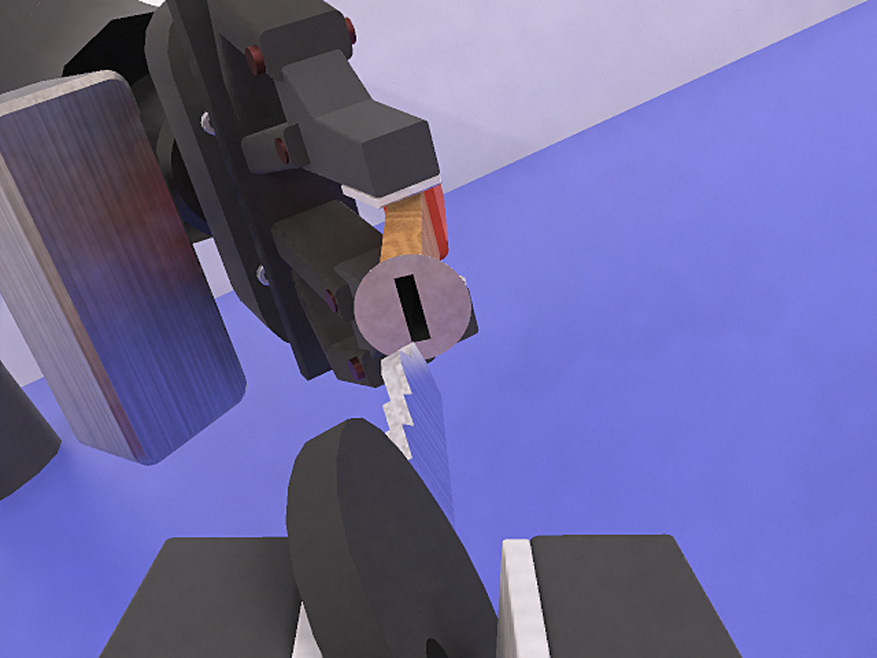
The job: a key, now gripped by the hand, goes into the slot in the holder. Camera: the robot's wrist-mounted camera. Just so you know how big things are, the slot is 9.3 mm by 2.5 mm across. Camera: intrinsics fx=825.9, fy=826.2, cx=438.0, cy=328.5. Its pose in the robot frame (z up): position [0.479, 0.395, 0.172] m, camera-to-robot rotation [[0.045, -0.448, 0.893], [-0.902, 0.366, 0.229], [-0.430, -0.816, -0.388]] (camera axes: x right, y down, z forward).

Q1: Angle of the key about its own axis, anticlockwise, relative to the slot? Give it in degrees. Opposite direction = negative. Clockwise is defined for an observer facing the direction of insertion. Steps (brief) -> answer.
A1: Across its tip, its midline runs from [403, 360] to [419, 351]
Matched to the slot, that would run from [402, 358] to [420, 353]
So it's rolled about 16° anticlockwise
Answer: 16
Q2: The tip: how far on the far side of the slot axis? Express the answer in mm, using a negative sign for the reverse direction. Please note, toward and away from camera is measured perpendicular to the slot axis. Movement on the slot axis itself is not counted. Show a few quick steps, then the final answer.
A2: Tip at [411, 356], slot at [412, 309]
Gap along the axis ≈ 15.8 mm
Pushed straight in, it lands at [412, 296]
Its miss has a component of 12.1 px nearer to the camera
Scale that way ≈ 7.19 px/mm
Offset = 12.1 / 7.19 = 1.7 mm
Answer: -1.7
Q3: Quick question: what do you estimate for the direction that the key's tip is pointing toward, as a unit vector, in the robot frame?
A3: [0.99, 0.14, -0.09]
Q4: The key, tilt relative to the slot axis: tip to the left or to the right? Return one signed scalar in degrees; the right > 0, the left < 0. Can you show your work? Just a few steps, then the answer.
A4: Tip at [411, 356]
30 mm back along its center line: [414, 497]
If it were straight, that would be at [407, 542]
The difference has a component of 6.1 px to the right
At about 13.25 px/mm, that's 6.1 / 13.25 = 0.5 mm
Its back end leans asin(0.5 / 30) = 1° that way, so its tip points to the left
Answer: -1
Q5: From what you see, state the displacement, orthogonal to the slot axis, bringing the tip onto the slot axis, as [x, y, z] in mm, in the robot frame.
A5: [0.0, 0.7, -1.5]
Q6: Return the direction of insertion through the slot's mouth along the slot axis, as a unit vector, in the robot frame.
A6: [1.00, 0.06, 0.02]
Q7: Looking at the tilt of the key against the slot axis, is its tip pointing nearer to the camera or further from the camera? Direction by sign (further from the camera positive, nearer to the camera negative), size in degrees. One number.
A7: 8
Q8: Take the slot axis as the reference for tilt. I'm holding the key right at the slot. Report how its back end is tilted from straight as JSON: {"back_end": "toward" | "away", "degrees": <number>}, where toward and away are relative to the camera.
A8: {"back_end": "toward", "degrees": 8}
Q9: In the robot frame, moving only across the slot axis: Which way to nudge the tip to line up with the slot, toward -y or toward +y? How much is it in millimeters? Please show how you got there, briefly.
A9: Move to the right ≈ 0.0 mm, along [0.06, -0.89, -0.46]
Move further from the camera ≈ 1.7 mm, along [-0.01, 0.46, -0.89]
y: 0.0 × -0.89 + 1.7 × 0.46 = 0.8 mm
Answer: 0.8 mm +y
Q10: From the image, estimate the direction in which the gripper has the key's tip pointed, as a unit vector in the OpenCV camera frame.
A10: [-0.04, -0.32, 0.95]
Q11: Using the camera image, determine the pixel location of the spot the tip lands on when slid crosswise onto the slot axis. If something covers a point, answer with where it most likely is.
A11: [411, 369]
